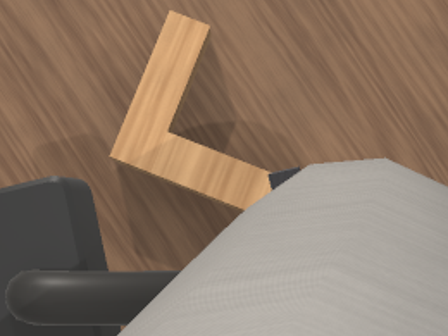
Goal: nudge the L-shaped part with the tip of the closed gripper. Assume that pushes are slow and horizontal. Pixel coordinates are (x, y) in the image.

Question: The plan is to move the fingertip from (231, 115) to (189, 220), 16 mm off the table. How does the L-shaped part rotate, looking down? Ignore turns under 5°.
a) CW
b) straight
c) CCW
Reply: a
